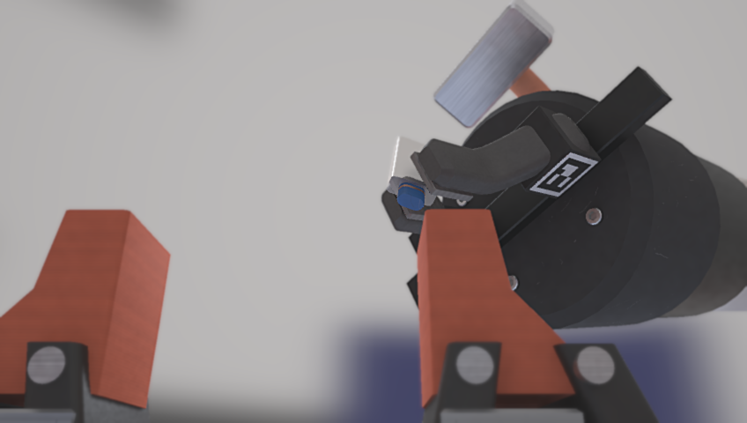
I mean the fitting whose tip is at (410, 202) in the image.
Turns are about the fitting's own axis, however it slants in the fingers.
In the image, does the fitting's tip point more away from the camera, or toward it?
Toward
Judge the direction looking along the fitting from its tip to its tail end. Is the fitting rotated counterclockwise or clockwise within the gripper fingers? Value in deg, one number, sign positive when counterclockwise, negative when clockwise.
16
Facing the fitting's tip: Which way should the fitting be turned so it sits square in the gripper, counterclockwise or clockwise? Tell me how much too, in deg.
Clockwise, 16°
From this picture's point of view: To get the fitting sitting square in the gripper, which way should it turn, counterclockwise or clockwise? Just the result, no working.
Clockwise
